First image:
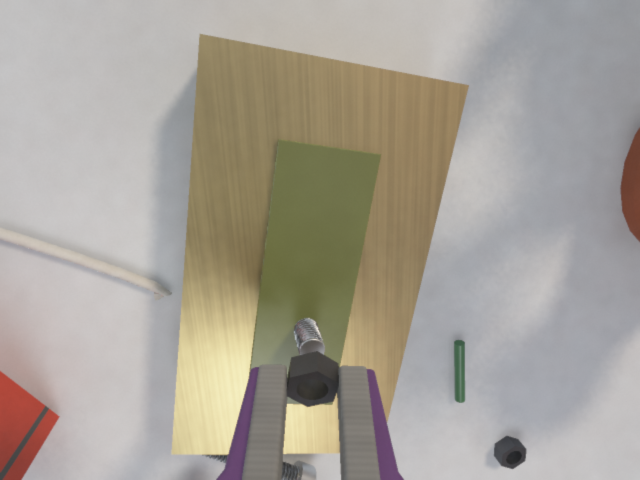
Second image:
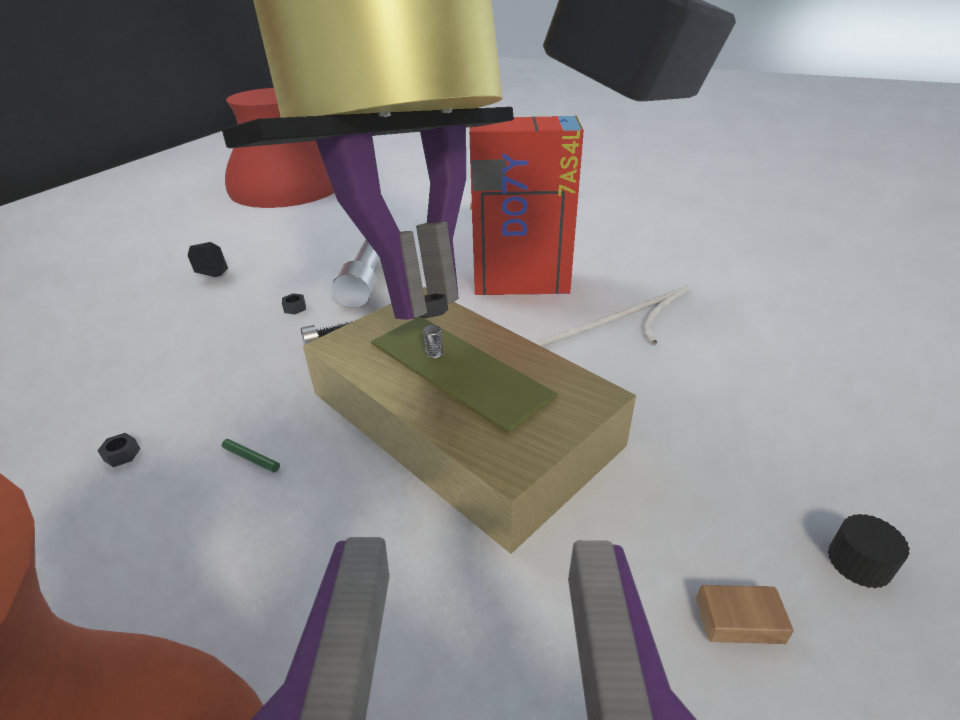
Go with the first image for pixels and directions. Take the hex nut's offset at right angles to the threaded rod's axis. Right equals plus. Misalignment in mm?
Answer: -1 mm
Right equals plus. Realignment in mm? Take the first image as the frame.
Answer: 1 mm
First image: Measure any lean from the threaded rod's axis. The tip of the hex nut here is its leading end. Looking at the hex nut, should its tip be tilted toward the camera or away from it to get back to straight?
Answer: away
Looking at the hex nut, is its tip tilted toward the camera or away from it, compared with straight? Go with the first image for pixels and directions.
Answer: toward
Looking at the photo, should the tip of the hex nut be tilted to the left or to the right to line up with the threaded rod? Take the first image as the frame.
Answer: To the left.
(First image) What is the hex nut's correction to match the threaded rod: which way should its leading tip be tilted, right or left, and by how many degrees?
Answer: Left, 13 degrees
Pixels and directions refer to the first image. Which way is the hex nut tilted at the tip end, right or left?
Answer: Right
